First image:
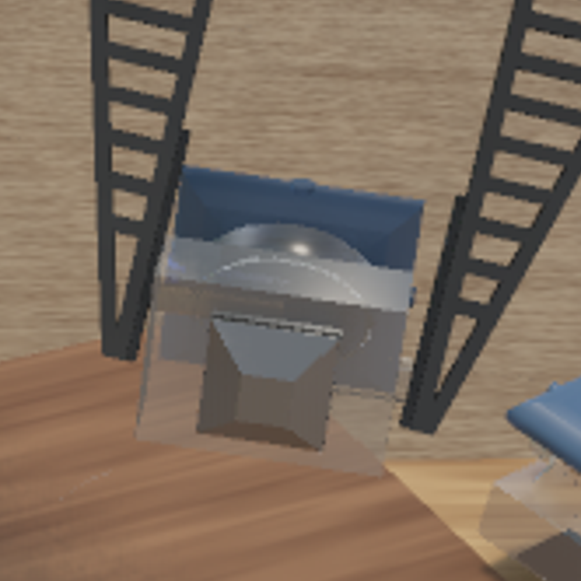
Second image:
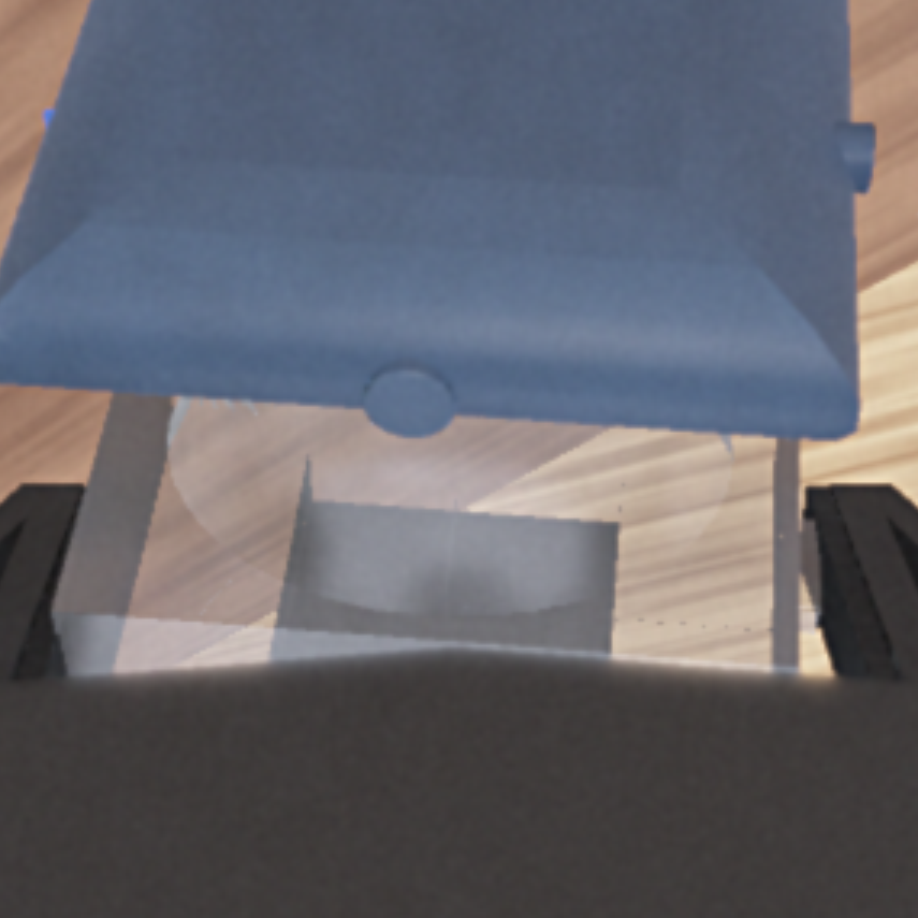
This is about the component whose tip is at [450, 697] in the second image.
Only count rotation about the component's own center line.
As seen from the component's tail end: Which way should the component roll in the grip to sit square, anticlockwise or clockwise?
anticlockwise
